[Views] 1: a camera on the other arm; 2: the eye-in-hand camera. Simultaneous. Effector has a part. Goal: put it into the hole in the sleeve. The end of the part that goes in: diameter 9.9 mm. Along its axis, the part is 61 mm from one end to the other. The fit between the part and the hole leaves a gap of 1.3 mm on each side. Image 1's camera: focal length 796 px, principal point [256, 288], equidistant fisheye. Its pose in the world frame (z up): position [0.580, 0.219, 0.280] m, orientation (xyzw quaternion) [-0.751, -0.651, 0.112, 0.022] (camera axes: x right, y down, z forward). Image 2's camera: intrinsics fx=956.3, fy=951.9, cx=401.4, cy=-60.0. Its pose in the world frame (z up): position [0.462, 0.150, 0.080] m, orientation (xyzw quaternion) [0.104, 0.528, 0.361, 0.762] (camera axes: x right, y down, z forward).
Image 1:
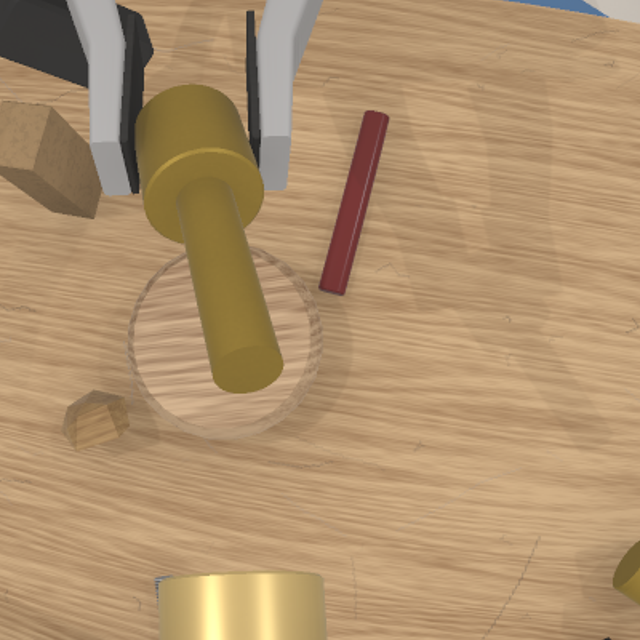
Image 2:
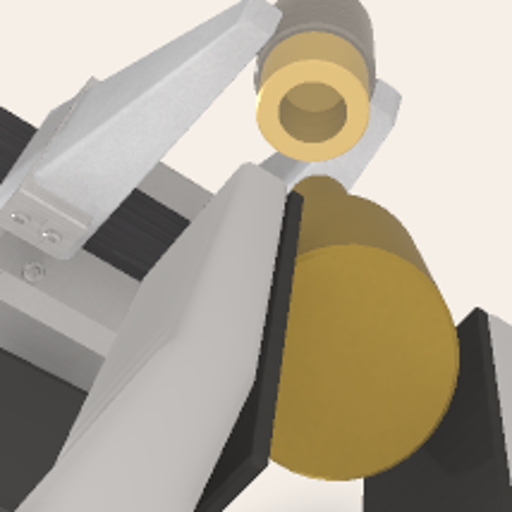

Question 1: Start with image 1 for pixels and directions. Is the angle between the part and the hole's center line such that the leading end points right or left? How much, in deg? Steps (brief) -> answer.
Leading end at [248, 370]
50 mm back along its center line: [195, 162]
If it were straight, that would be at [237, 89]
The difference has a component of 46.1 px left
At about 5.72 px/mm, that's 46.1 / 5.72 = 8.1 mm
Its back end leans asin(8.1 / 50) = 9° that way, so its leading end points right
So: 9° right
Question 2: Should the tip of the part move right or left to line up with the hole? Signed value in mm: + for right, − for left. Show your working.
Leading end at [248, 370], hole at [240, 580]
Gap along the axis ≈ 28.4 mm
Pushed straight in, it lands at [256, 579]
Its miss has a component of 15.6 px right
Scale that way ≈ 7.99 px/mm
Offset = 15.6 / 7.99 = 2.0 mm
So: -2.0
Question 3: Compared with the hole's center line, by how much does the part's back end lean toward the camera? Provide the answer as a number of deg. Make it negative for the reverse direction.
-19
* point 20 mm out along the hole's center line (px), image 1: [235, 429]
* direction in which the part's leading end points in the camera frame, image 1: [0.20, 0.68, -0.70]
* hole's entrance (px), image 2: [312, 112]
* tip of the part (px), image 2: [318, 207]
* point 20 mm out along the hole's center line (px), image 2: [308, 172]
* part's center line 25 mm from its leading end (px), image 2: [325, 252]
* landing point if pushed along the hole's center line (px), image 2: [322, 117]
